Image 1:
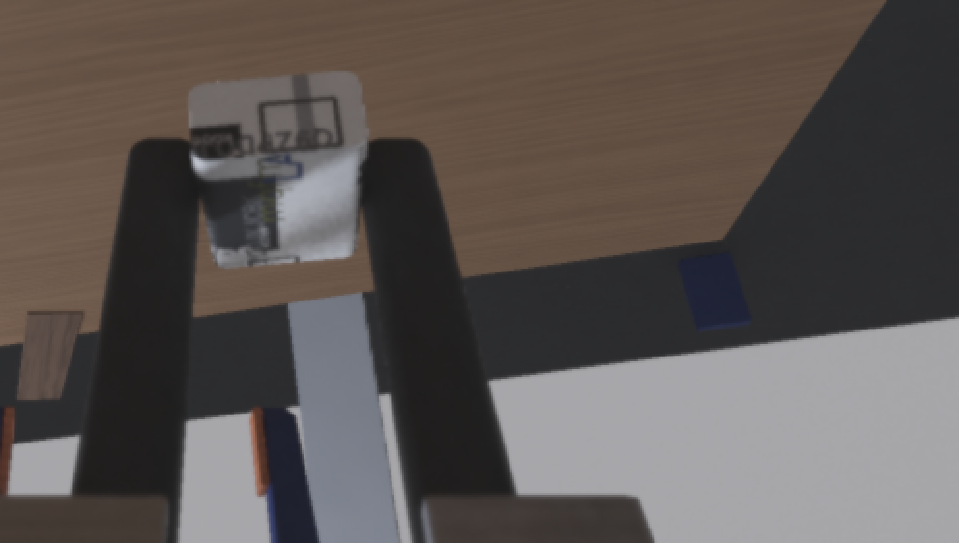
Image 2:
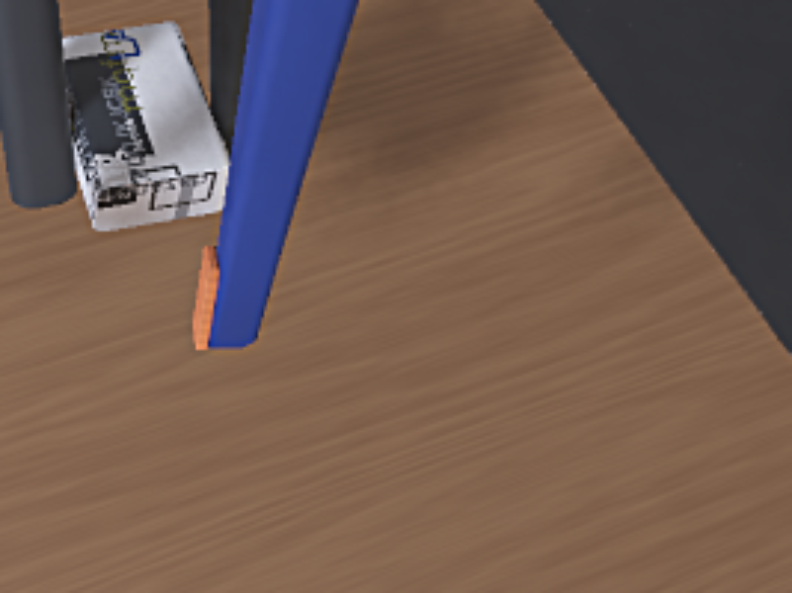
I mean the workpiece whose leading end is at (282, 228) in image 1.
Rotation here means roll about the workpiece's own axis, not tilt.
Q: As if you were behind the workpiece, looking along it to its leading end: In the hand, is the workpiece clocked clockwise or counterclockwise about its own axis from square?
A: Counterclockwise
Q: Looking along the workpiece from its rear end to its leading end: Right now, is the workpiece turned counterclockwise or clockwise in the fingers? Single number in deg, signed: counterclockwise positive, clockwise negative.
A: 4
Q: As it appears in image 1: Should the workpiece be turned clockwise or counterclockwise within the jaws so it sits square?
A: Clockwise
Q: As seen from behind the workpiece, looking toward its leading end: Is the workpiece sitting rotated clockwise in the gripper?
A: No
